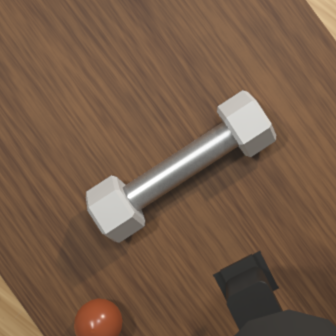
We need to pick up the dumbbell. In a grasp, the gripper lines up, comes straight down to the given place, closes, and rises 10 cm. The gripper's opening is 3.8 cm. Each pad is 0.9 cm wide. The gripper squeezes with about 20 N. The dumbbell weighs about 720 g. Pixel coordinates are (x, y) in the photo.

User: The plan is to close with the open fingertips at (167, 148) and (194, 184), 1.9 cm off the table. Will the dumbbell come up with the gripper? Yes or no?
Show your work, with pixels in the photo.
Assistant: Way in: clear.
The fingers overlap it by 1.5 cm from their tips.
Width at the pads: 2.4 cm
Once gripped, the pads press on it head-on.
Weight: about 720 g
Center of mass: (181, 166), 0.0 cm horizontally from the middle of where it's gripped
The pads can hold that.
Answer: Yes
